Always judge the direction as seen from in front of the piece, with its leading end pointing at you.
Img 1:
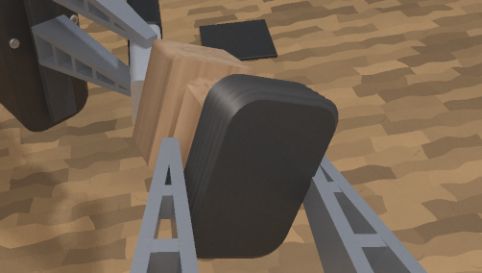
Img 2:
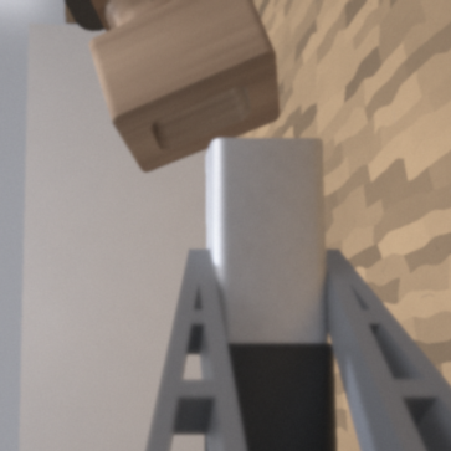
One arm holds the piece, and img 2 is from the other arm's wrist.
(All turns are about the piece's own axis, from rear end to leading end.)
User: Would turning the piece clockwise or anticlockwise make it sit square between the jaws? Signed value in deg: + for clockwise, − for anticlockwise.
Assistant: 12
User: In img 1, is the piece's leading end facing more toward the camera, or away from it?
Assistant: away
